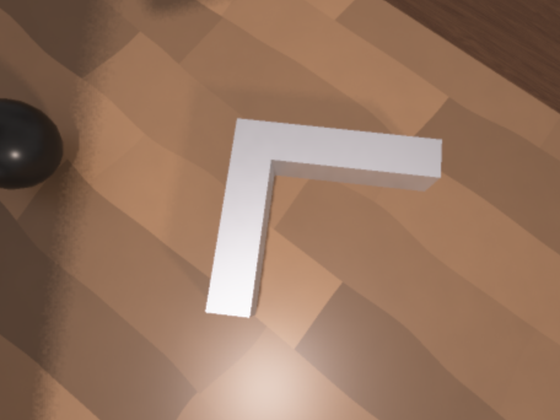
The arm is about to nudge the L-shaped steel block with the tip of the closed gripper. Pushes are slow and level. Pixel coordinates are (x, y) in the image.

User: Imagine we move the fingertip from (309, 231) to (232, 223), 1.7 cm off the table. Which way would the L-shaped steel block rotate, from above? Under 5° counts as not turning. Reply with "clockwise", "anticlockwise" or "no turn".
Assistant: clockwise
